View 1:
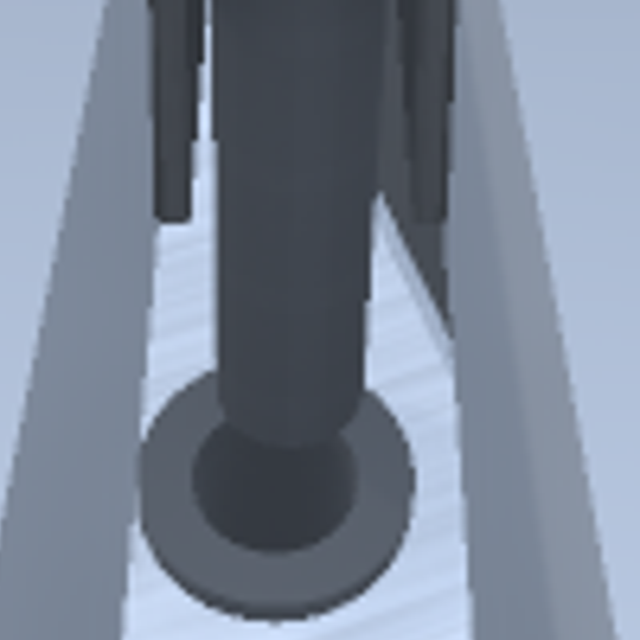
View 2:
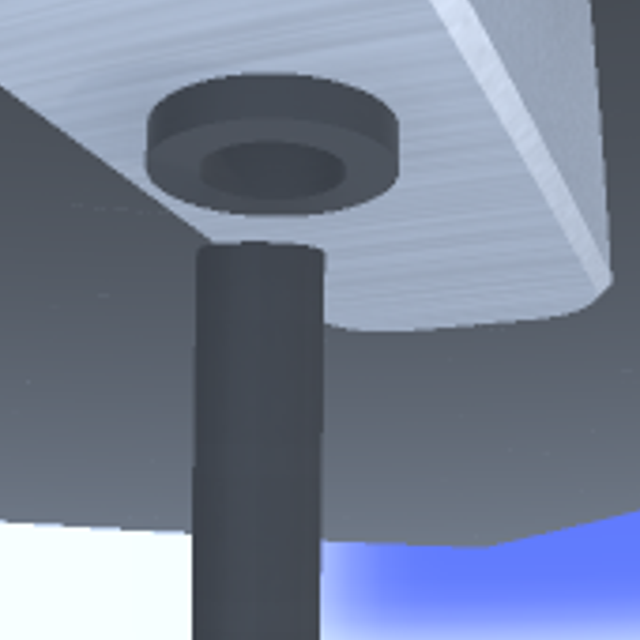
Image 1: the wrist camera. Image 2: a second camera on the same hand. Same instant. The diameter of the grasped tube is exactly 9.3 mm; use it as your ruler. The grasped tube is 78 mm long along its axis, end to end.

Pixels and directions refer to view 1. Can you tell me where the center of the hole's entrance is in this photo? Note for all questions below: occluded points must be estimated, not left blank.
(275, 478)
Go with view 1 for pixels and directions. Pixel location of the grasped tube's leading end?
(290, 388)
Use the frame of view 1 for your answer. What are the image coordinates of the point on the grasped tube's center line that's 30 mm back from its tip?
(298, 69)
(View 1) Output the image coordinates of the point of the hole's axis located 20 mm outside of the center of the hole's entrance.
(276, 347)
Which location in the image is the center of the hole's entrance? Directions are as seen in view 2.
(272, 172)
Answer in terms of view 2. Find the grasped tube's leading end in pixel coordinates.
(260, 251)
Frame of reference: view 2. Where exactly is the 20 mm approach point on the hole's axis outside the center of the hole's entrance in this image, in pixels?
(267, 452)
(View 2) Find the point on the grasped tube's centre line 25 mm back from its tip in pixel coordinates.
(256, 596)
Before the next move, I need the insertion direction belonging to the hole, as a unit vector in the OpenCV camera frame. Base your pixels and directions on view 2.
[0.01, -0.97, 0.24]
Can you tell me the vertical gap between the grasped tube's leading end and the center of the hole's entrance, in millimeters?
4 mm
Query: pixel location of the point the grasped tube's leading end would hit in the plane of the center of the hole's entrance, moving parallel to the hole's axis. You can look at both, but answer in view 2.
(261, 196)
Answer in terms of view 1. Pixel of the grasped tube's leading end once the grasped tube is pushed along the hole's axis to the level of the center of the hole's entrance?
(289, 414)
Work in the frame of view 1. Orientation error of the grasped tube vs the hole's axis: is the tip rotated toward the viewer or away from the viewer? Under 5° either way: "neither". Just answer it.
toward
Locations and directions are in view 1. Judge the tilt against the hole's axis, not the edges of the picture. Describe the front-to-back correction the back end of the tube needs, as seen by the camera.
Leaning toward the camera
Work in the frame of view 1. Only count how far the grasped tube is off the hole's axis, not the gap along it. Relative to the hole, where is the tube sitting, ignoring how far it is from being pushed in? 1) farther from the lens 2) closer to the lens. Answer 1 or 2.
1
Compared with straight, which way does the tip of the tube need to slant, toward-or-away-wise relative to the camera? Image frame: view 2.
Away from the camera
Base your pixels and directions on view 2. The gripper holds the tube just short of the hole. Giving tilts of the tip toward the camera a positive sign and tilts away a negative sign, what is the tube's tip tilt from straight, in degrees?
+11°
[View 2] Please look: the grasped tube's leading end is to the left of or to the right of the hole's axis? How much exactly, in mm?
left, 1 mm
